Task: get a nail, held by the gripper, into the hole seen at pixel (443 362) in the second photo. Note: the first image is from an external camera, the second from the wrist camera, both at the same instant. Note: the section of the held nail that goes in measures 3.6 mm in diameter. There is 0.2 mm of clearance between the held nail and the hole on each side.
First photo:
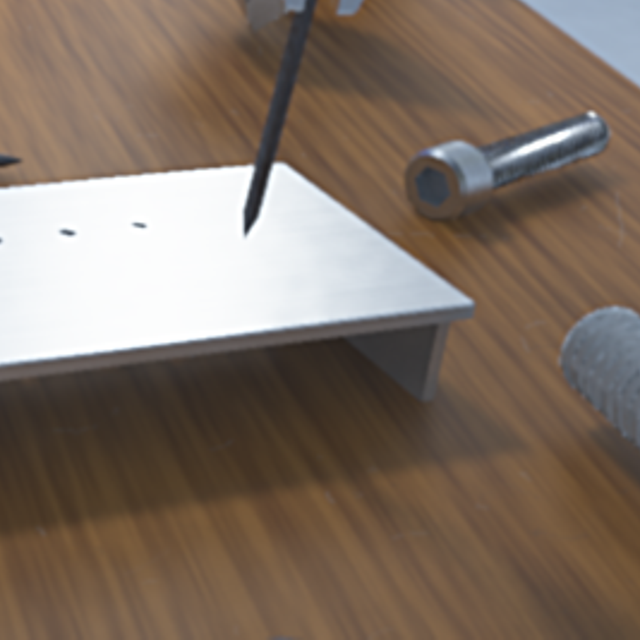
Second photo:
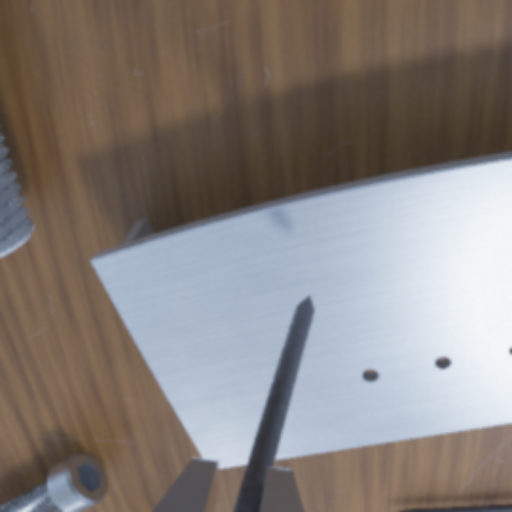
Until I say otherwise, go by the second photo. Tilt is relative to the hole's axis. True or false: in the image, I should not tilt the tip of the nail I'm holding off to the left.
False

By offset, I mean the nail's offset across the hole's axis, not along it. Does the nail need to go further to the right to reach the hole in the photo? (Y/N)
Y

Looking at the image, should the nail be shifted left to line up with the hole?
No

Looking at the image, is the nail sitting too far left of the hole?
Yes

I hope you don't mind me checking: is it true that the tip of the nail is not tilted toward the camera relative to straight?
Yes

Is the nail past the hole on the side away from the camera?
No

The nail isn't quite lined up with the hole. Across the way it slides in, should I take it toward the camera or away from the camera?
away

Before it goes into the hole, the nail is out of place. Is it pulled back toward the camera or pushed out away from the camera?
Pulled back
